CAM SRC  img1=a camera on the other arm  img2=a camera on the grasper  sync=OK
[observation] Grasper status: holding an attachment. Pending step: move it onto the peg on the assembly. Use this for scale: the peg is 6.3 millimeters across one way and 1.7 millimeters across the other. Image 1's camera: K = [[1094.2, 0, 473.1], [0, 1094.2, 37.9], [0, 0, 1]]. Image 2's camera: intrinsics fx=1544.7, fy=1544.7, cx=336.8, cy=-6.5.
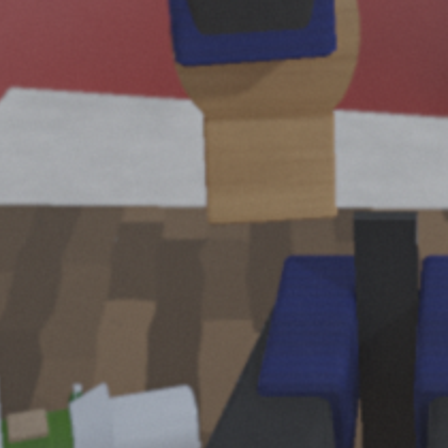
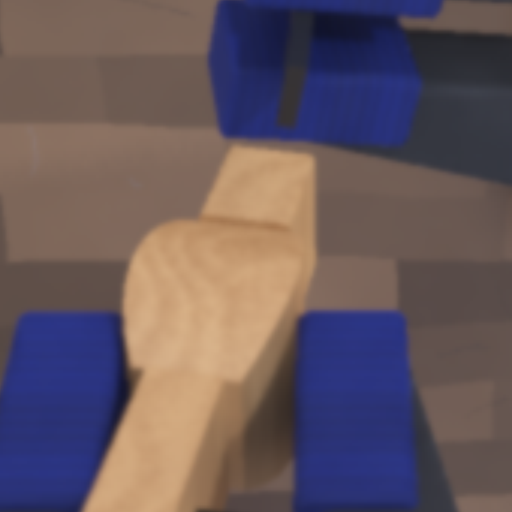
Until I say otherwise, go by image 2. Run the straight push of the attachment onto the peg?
No. Tilt the attachment's rear end 9 degrees to the right, pivoting on its leading end. Turn it 10 degrees clockwise, as seen from its rear end. Shift the attachment 11.1 mm nearer to the camera. Then slide it straight on.

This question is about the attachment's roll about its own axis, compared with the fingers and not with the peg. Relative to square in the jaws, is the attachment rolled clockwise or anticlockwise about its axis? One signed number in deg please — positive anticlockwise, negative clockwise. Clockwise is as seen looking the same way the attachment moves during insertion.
0
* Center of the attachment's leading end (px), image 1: [272, 209]
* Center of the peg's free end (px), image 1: [385, 215]
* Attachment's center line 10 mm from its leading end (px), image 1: [269, 110]
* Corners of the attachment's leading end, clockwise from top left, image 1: [210, 200], [332, 193], [337, 219], [206, 226]
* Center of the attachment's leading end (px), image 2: [273, 205]
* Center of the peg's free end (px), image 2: [291, 97]
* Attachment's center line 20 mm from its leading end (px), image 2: [215, 359]
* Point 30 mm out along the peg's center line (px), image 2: [261, 347]
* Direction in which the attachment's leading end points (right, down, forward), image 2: [0.19, -0.47, 0.86]
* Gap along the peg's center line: 0.8 mm
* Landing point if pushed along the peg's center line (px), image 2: [274, 199]
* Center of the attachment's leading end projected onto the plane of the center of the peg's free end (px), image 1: [272, 217]
